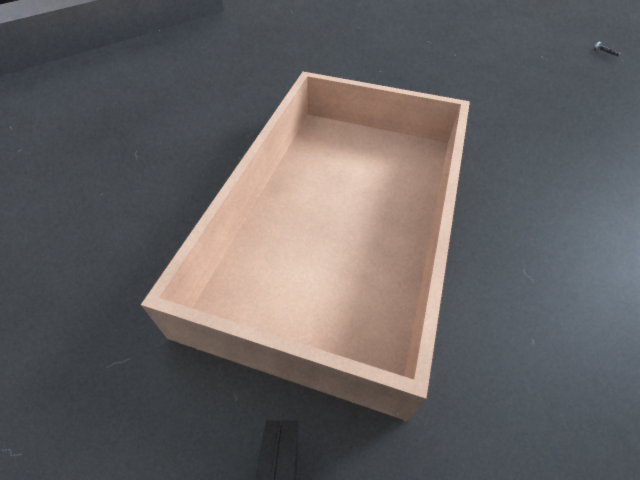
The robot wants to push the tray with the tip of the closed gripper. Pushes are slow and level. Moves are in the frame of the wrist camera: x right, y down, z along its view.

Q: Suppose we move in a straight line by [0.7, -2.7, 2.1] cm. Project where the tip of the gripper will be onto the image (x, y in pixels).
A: [308, 326]

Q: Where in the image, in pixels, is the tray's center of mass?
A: [341, 209]

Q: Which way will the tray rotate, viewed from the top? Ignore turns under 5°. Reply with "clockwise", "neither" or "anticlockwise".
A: neither

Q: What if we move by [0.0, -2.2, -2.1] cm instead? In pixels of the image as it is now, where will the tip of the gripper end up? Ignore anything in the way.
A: [273, 389]

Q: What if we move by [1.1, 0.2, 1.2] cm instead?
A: [318, 420]
